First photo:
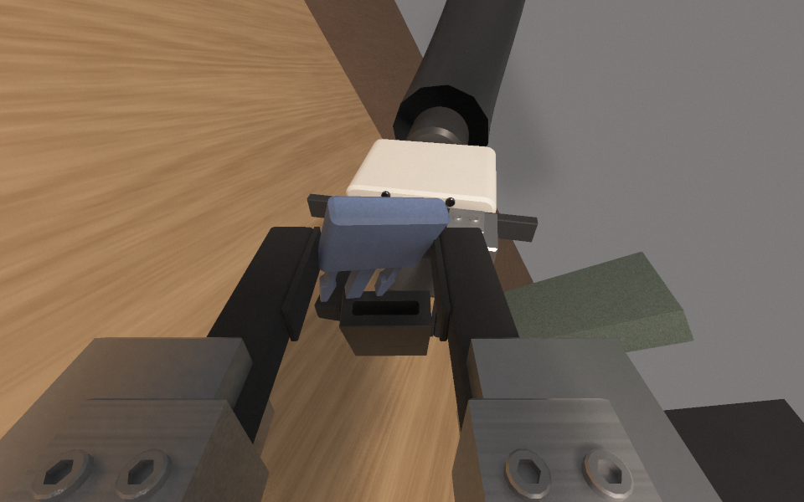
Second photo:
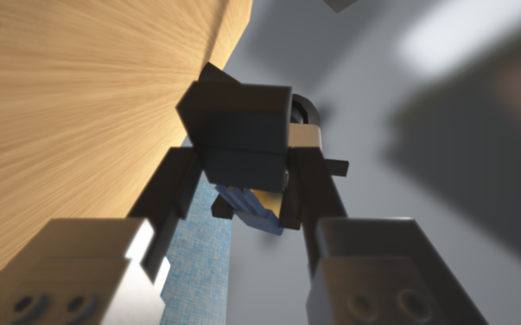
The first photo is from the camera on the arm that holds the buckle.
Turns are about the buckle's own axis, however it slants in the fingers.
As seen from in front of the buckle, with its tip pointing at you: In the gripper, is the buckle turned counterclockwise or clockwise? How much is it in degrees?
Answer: Clockwise, 13°
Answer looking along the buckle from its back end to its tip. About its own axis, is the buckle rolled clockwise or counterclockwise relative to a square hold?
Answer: Counterclockwise
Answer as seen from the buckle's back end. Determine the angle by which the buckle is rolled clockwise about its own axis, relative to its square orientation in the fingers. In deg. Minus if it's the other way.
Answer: -13
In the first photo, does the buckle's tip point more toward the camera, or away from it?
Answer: Away
